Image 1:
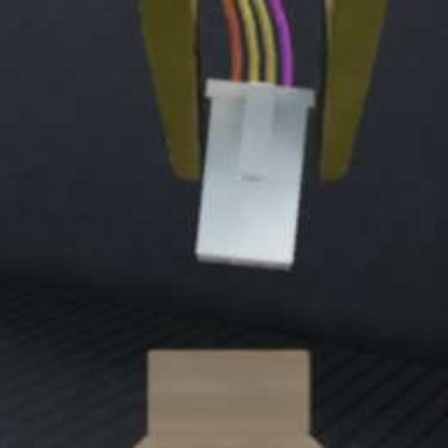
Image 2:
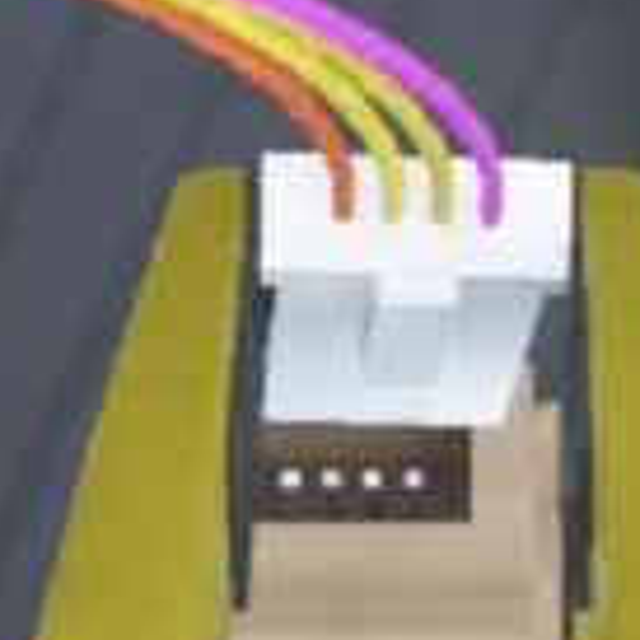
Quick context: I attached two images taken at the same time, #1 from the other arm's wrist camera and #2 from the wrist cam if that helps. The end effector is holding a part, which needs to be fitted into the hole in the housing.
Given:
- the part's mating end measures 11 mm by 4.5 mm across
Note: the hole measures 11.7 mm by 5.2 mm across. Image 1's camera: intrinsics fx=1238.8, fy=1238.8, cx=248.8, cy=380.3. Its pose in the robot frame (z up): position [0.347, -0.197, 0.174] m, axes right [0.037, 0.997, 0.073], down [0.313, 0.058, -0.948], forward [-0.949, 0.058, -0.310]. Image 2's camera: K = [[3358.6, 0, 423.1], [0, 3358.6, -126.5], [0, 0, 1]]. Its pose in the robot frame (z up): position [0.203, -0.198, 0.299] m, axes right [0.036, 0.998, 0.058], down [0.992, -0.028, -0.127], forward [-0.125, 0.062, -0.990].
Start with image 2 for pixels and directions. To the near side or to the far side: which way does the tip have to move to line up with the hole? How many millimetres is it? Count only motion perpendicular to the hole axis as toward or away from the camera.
Near side, 1 mm
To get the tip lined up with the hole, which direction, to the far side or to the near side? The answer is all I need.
Near side
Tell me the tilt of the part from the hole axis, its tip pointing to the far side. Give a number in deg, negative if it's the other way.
1
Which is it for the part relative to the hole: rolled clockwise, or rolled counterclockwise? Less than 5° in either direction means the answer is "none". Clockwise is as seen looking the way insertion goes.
none
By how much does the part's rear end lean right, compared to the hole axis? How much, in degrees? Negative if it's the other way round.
6
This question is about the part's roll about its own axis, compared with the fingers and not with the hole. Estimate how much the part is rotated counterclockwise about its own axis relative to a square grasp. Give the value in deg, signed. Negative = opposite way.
0
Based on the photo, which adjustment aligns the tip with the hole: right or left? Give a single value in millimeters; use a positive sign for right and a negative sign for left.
-2
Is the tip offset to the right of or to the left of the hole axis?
Right
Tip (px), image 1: [244, 263]
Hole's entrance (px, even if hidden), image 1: [229, 353]
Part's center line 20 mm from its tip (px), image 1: [261, 93]
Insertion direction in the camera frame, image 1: [0.00, 1.00, -0.04]
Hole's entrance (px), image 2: [350, 470]
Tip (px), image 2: [380, 377]
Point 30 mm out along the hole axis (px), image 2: [326, 246]
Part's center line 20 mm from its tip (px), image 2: [416, 218]
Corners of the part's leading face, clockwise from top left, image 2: [261, 327], [498, 334], [499, 428], [259, 421]
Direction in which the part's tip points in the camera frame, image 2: [-0.09, 0.46, 0.88]
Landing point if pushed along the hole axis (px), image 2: [385, 448]
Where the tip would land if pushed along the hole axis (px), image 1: [244, 353]
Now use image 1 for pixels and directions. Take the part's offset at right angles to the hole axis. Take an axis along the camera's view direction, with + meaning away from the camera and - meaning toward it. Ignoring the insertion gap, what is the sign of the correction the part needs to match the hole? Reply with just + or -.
-
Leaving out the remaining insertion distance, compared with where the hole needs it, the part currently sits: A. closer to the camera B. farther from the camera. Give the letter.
B
